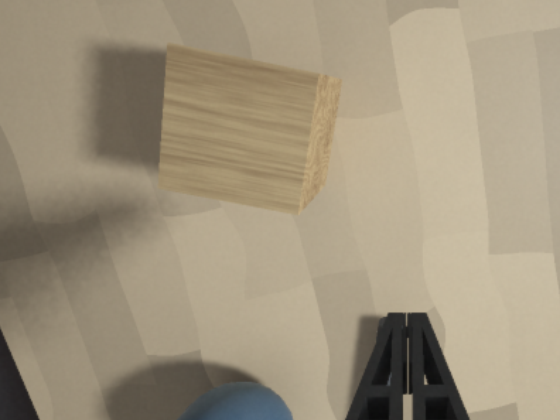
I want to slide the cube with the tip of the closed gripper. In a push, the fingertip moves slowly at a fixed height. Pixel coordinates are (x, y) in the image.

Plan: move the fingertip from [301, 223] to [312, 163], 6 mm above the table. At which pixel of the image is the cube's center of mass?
[261, 127]

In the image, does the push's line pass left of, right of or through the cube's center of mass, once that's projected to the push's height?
Right of it

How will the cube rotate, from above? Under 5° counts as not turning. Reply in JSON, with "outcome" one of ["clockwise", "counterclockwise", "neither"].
{"outcome": "counterclockwise"}
